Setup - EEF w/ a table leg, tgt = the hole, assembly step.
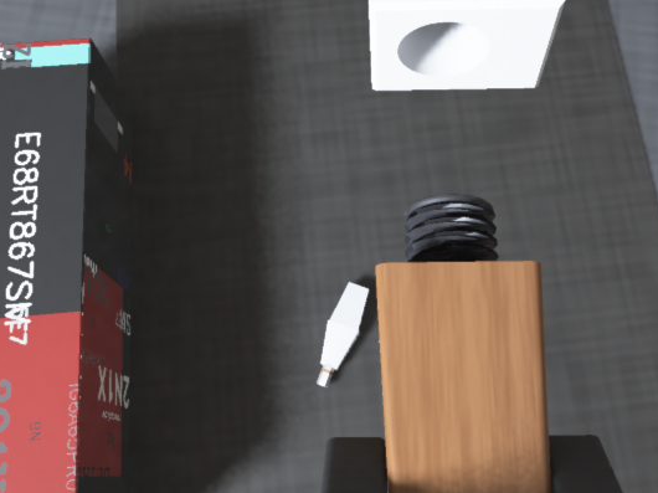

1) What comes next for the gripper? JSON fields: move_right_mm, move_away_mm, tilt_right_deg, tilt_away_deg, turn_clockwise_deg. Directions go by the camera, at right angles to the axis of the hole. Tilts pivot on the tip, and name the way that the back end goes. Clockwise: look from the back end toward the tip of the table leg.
{"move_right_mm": 0.5, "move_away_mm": -3.5, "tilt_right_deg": 0, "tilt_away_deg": 0, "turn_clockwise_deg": 0}
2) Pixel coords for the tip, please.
(449, 210)
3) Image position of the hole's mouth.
(443, 50)
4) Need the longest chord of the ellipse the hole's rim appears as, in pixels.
93 px
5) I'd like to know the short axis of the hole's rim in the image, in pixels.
54 px
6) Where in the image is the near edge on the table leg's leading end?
(448, 193)
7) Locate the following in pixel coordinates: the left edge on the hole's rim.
(397, 53)
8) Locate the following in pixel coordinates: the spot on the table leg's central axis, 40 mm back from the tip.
(461, 450)
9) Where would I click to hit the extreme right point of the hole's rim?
(489, 47)
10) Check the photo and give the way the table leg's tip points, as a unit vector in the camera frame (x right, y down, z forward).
[-0.01, -0.91, 0.41]
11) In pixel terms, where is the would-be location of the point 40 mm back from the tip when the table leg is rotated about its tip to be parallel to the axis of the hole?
(461, 450)
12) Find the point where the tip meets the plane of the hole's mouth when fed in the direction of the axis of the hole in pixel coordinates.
(441, 61)
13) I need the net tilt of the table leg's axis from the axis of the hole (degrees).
0.0°
